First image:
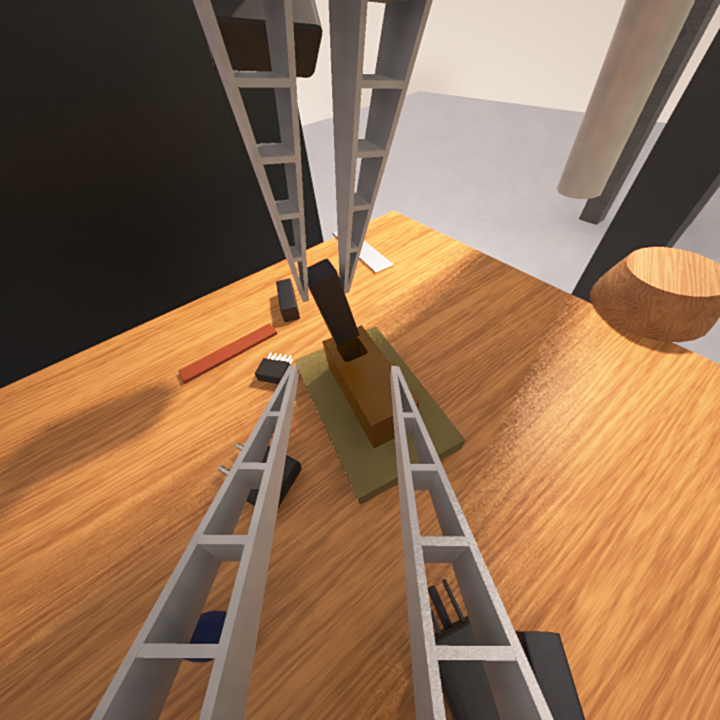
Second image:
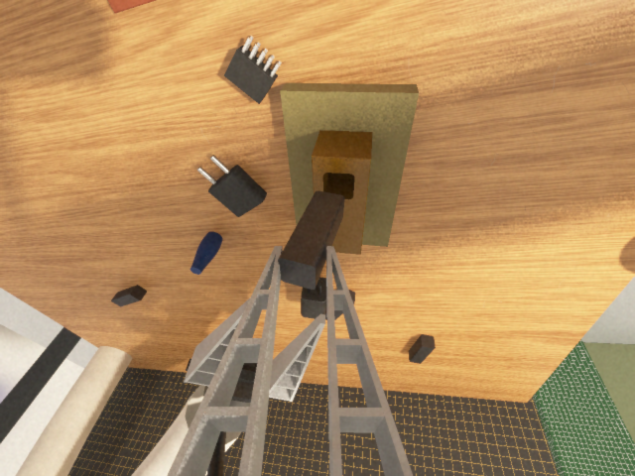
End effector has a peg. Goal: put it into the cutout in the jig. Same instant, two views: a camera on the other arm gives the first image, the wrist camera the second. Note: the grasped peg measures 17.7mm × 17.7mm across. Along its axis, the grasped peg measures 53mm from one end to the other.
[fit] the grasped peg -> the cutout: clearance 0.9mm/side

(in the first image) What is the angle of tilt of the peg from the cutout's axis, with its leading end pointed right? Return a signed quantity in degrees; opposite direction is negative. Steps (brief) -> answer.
Leading end at [344, 333]
50 mm back along its center line: [320, 276]
If it were straight, that would be at [333, 271]
The difference has a component of 13.4 px left
At about 1.75 px/mm, that's 13.4 / 1.75 = 7.7 mm
Its back end leans asin(7.7 / 50) = 9° that way, so its leading end points right
Answer: 9

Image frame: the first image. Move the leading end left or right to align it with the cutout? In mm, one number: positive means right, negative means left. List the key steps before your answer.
Leading end at [344, 333], cutout at [351, 349]
Gap along the axis ≈ 19.4 mm
Pushed straight in, it lands at [347, 351]
Its miss has a component of 4.5 px left
Scale that way ≈ 1.33 px/mm
Offset = 4.5 / 1.33 = 3.4 mm
Answer: 3.4

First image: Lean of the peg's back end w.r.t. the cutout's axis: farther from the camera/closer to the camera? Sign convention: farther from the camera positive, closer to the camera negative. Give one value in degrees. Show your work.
Leading end at [344, 333]
50 mm back along its center line: [320, 276]
If it were straight, that would be at [333, 271]
The difference has a component of 1.5 px closer to the camera
At about 1.01 px/mm, that's 1.5 / 1.01 = 1.5 mm
Its back end leans asin(1.5 / 50) = 2° that way, so its leading end points farther from the camera
Answer: -2

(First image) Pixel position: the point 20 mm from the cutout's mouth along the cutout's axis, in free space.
[348, 330]

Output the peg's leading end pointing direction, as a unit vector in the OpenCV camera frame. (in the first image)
[0.24, 0.58, 0.78]

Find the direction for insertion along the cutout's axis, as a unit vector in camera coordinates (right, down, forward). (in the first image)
[0.09, 0.64, 0.76]

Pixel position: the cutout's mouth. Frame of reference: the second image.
[338, 186]

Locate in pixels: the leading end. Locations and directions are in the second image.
[329, 205]

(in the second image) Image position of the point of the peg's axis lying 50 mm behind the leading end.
[299, 268]

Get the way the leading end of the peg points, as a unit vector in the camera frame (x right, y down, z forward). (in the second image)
[0.30, -0.67, 0.68]

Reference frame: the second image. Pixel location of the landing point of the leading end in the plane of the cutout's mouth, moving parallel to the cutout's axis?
[333, 186]
